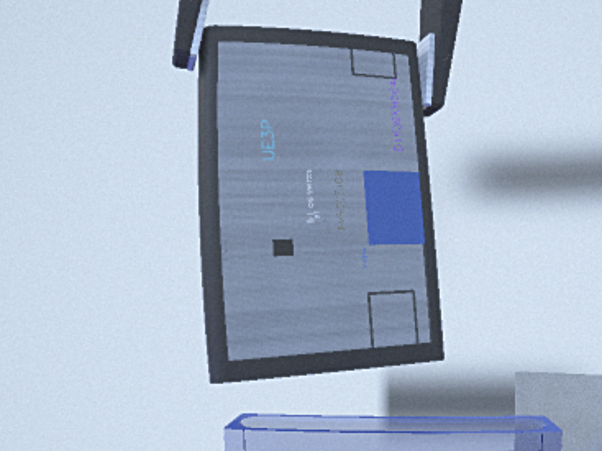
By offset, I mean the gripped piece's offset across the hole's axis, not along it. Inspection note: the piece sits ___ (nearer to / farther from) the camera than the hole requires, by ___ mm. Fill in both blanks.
Farther from, 27.4 mm
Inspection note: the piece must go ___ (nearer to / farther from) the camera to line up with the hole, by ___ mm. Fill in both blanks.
Nearer to, 27.4 mm
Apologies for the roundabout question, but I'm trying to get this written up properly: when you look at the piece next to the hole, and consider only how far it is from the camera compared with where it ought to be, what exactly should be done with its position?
Move it closer to the camera
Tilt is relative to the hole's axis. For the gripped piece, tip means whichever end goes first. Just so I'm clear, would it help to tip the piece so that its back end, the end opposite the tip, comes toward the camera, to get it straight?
Yes
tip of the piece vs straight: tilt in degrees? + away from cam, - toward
-3°
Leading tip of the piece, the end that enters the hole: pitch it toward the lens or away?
Away
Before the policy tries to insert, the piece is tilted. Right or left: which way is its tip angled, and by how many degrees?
Right, 5 degrees
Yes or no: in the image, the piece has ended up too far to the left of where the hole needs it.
Yes
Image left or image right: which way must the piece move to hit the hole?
Image right
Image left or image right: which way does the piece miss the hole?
Image left
